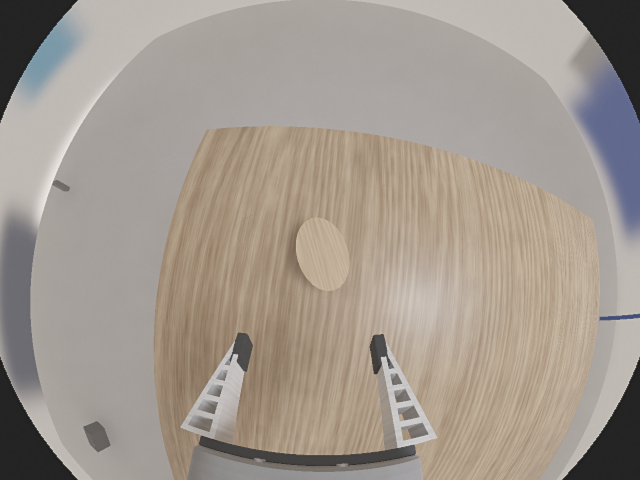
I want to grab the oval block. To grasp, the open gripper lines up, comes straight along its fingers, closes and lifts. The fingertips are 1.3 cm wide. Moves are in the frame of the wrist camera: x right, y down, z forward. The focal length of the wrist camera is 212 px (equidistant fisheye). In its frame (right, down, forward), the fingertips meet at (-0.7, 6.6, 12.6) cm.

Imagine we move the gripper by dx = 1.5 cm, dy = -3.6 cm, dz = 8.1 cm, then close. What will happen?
It's held firmly, and lifts cleanly.

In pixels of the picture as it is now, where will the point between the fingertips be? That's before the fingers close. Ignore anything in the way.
(328, 270)

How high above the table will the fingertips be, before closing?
1.4 cm
